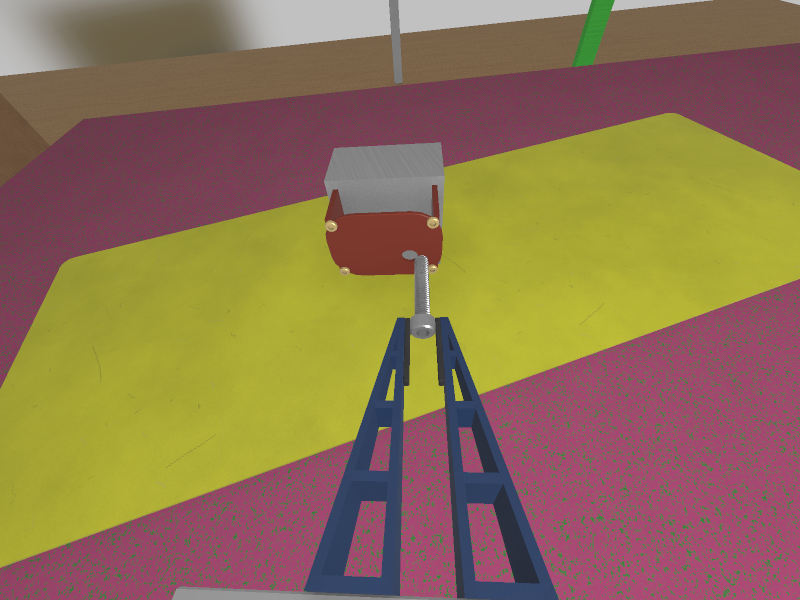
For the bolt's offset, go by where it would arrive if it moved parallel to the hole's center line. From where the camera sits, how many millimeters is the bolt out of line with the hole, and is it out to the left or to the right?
7 mm, to the right
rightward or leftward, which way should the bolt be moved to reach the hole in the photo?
leftward
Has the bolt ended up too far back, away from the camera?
Yes
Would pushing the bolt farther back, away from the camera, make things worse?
Yes
